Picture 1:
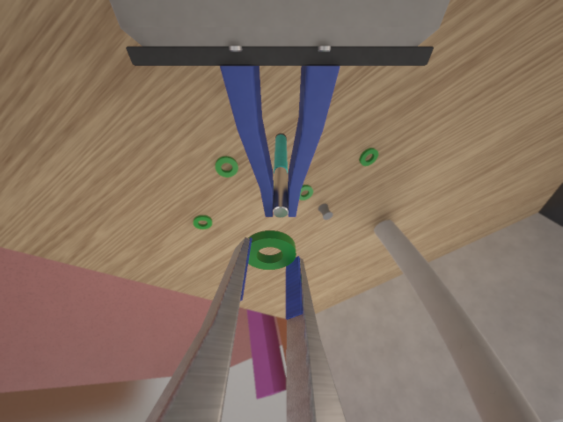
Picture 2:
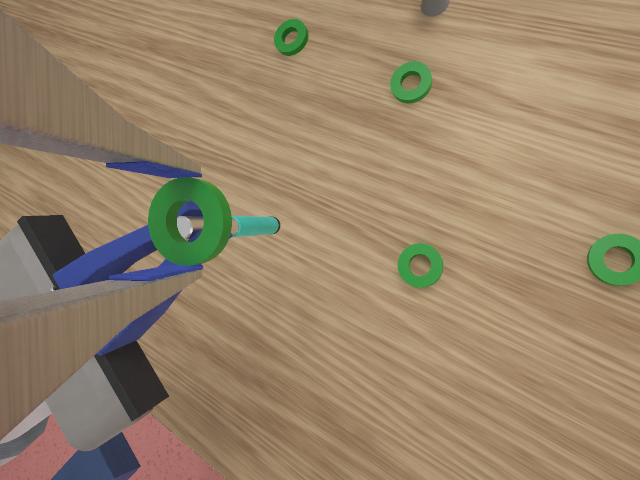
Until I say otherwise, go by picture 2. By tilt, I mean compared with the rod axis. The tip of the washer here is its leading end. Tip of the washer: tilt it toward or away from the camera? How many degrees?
Away, 4°

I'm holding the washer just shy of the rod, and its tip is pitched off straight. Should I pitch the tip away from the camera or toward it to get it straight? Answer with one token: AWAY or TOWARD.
AWAY

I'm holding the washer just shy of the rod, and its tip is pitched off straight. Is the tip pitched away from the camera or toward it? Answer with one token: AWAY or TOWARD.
TOWARD

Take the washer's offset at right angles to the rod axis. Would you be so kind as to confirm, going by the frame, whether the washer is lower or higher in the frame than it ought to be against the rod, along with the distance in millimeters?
Higher, 2.6 mm

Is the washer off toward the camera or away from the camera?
toward the camera
